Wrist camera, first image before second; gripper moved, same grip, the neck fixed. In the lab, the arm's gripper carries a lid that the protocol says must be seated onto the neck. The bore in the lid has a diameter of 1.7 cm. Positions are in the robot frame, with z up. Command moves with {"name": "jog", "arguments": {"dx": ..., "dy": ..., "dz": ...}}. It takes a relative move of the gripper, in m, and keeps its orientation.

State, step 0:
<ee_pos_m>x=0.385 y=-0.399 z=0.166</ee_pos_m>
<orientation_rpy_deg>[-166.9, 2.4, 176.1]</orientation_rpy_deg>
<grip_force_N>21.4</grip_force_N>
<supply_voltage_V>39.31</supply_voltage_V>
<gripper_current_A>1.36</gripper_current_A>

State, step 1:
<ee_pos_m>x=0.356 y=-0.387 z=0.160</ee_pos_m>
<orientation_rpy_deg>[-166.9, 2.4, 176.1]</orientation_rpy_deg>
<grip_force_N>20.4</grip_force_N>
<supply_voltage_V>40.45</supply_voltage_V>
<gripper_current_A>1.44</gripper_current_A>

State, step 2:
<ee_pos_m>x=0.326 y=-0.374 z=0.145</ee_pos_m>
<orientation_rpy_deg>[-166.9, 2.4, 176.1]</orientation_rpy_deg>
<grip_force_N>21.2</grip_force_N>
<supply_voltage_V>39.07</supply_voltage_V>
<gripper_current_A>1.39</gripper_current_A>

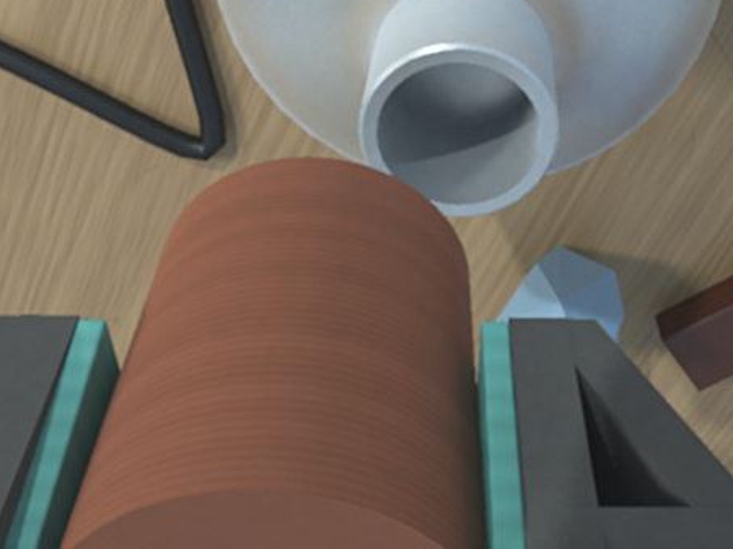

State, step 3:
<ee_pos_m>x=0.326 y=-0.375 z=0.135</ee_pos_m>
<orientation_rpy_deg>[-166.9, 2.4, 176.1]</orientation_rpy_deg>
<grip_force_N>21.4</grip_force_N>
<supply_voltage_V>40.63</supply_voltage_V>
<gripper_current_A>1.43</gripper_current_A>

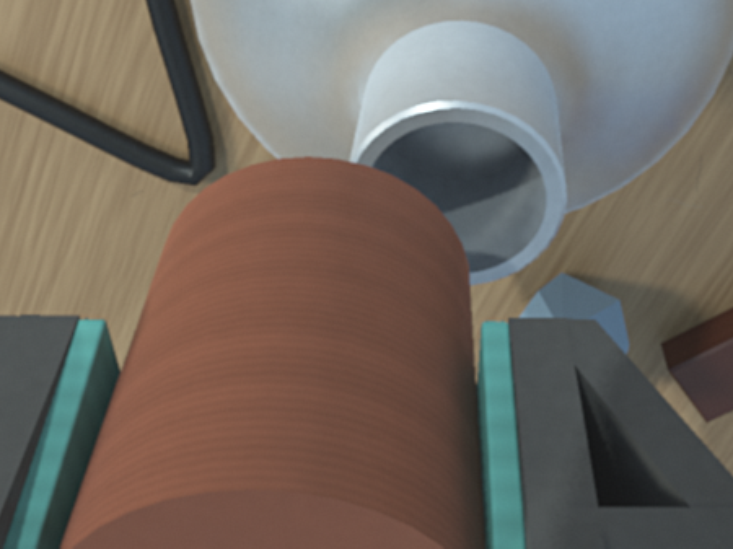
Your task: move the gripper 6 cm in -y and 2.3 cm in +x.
{"name": "jog", "arguments": {"dx": 0.023, "dy": -0.060, "dz": 0.000}}
